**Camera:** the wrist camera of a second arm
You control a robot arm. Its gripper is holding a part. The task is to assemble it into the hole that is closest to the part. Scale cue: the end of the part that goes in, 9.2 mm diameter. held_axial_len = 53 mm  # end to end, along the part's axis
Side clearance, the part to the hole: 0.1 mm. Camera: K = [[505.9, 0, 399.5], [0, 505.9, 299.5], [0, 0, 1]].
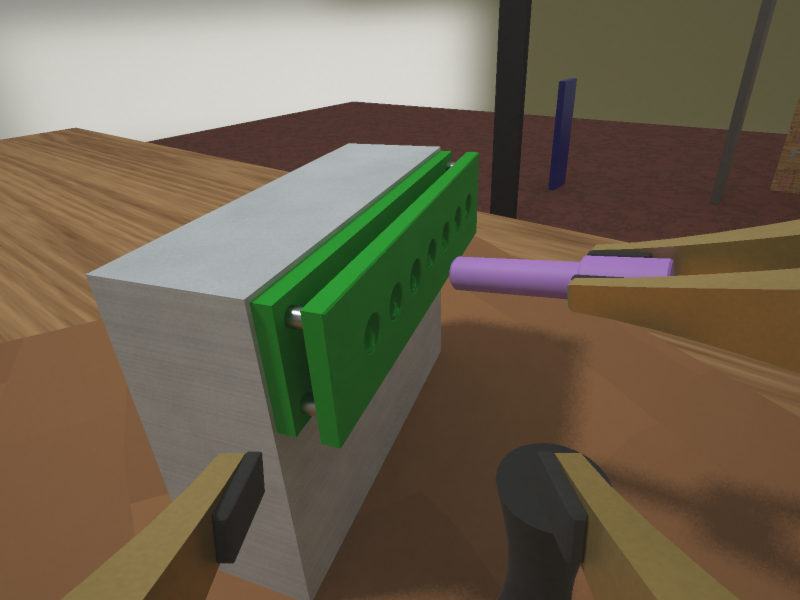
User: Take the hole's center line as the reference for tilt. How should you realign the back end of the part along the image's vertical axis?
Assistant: Tilt it down

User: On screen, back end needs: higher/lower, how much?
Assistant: Lower, 3°

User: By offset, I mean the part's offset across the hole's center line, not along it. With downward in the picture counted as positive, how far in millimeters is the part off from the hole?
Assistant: -2 mm

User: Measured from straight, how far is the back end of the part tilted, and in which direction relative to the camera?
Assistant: 14°, toward the camera
